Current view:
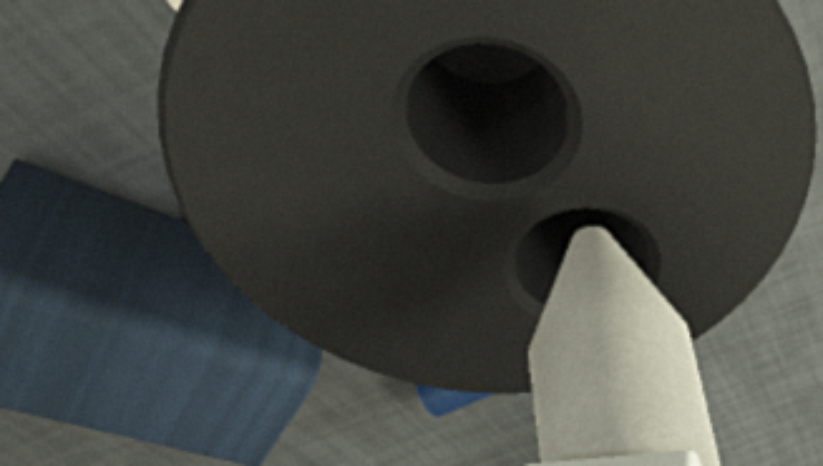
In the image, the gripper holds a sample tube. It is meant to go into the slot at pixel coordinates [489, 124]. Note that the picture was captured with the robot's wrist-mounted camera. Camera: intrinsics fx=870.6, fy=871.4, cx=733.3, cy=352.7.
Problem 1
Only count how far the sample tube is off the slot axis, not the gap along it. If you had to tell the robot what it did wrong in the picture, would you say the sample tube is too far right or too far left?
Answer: I'd say it's too far right.
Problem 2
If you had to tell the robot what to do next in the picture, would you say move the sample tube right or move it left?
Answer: I'd say move it left.
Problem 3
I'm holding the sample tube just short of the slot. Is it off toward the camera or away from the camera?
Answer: It's off away from the camera.
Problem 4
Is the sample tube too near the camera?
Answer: No
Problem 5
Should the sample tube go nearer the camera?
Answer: Yes
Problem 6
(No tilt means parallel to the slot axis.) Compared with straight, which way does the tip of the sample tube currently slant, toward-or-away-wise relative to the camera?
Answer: Toward the camera
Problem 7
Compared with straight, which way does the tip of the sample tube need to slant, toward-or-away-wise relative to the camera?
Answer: Away from the camera
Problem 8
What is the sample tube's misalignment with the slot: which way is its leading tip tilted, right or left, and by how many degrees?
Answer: Left, 2 degrees
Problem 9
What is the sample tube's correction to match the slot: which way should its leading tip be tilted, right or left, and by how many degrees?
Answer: Right, 2 degrees
